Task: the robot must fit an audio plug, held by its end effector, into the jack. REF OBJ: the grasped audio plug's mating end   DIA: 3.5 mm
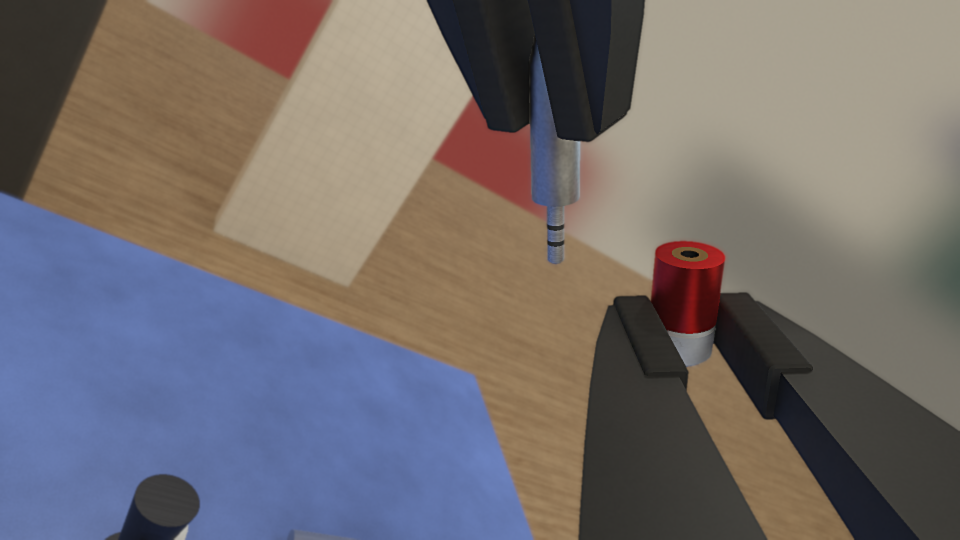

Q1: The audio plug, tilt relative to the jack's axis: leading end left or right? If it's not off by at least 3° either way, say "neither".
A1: neither
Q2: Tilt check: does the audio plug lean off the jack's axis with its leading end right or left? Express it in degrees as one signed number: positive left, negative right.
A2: -1
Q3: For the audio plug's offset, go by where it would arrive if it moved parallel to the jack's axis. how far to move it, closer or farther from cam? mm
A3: farther, 8 mm
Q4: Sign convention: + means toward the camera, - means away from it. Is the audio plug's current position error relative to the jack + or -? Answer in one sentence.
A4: The error is +.
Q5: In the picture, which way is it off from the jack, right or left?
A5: left
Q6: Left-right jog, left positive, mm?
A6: -27 mm
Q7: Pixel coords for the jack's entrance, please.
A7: (689, 254)
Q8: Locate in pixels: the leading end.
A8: (555, 261)
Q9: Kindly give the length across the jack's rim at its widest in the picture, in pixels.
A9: 19 px
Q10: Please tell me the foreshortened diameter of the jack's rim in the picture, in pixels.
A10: 7 px
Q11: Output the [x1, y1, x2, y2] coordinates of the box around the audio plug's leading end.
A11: [549, 258, 561, 264]
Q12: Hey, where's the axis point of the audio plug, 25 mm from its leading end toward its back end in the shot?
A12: (555, 142)
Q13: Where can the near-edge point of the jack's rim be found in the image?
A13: (690, 257)
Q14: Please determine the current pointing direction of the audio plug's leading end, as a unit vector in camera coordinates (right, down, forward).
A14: [0.05, 0.88, 0.46]
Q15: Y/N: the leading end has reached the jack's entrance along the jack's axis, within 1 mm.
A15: Yes
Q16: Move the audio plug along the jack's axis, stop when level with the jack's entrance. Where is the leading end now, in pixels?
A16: (555, 262)
